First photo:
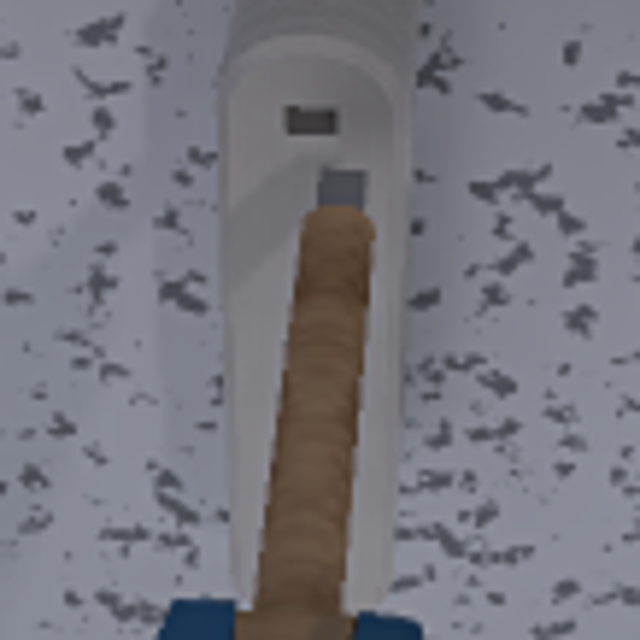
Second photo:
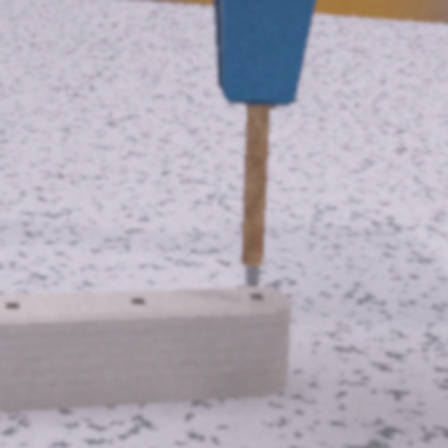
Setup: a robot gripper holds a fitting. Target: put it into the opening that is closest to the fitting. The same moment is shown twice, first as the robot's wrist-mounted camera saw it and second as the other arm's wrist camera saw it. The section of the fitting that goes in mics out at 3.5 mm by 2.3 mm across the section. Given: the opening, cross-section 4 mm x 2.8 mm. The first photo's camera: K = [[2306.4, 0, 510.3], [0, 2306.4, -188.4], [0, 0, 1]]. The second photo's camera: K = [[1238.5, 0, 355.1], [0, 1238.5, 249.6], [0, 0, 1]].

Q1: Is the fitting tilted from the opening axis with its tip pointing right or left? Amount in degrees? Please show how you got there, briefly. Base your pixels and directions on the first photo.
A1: Tip at (343, 180)
30 mm back along its center line: (308, 510)
If it were straight, that would be at (308, 510)
The difference has a component of 0.3 px left
At about 15.51 px/mm, that's 0.3 / 15.51 = 0.0 mm
Its tail end leans asin(0.0 / 30) = 0° that way
=> 0°
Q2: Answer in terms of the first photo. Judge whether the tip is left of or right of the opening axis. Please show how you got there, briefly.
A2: Tip at (343, 180), opening at (310, 121)
Gap along the axis ≈ 4.2 mm
Pushed straight in, it lands at (347, 141)
Its miss has a component of 39.7 px right
Scale that way ≈ 13.12 px/mm
Offset = 39.7 / 13.12 = 3.0 mm
=> Right
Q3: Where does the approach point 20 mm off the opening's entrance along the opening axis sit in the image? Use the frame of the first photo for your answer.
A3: (284, 321)
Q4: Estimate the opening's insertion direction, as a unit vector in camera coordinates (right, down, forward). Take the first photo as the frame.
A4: [0.02, -0.58, 0.81]
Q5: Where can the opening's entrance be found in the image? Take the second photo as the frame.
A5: (256, 296)
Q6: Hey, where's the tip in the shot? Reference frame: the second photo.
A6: (251, 283)
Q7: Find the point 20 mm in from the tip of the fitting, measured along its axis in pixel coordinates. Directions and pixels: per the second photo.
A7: (254, 195)
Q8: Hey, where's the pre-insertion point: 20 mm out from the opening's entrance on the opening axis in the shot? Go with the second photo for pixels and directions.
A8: (260, 210)
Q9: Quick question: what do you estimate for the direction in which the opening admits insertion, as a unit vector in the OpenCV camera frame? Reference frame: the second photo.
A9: [-0.06, 0.95, 0.32]
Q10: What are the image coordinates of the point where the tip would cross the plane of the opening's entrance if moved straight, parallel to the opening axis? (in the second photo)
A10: (250, 301)
